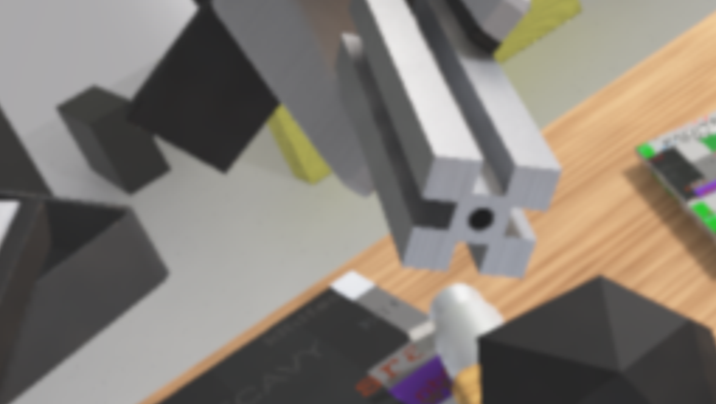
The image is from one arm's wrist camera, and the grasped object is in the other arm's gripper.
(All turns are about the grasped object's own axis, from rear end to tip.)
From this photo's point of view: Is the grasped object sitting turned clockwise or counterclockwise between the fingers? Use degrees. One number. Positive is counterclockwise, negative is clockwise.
+25

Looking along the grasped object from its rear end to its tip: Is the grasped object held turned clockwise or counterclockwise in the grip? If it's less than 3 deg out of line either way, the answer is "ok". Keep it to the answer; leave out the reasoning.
Clockwise

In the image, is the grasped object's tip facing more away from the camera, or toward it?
Toward

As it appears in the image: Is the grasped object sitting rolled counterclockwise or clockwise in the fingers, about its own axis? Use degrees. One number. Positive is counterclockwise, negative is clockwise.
+25

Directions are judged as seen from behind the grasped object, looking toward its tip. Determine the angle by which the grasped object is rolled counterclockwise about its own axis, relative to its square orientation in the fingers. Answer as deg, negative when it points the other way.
-25
